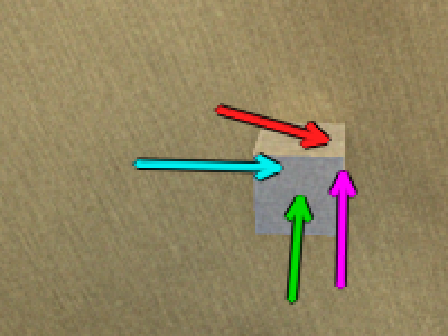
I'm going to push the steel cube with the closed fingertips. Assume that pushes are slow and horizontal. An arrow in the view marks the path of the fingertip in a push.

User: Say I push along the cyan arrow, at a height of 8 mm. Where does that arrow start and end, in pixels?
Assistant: From (138, 163) to (277, 167)

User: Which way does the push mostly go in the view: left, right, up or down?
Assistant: right

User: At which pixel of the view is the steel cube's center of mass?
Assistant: (301, 177)

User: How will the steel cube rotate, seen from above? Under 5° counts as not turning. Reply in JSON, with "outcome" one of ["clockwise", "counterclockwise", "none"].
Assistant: {"outcome": "none"}
